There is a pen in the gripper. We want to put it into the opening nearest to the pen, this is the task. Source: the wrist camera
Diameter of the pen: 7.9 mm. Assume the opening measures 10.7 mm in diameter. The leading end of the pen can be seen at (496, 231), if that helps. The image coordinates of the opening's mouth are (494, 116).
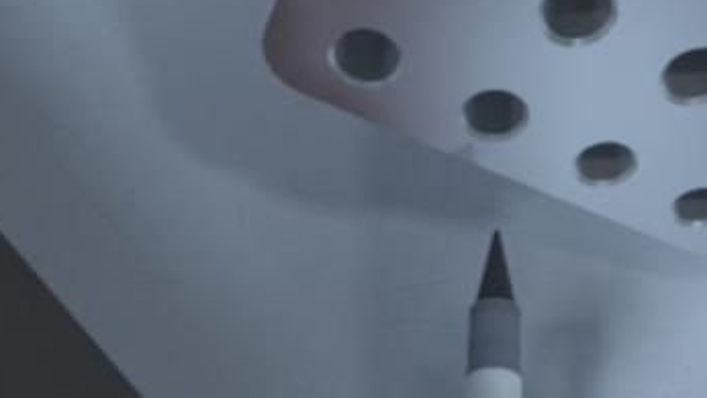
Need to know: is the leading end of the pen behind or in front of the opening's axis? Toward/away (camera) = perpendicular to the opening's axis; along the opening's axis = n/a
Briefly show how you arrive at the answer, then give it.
Leading end at (496, 231), opening at (494, 116)
Gap along the axis ≈ 28.4 mm
Pushed straight in, it lands at (495, 96)
Its miss has a component of 20.6 px toward the viewer
Scale that way ≈ 4.33 px/mm
Offset = 20.6 / 4.33 = 4.8 mm
=> In front
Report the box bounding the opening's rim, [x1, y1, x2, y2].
[464, 93, 524, 138]
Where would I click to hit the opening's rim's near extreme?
(494, 93)
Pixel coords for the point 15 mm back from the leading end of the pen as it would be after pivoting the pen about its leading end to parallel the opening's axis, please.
(497, 312)
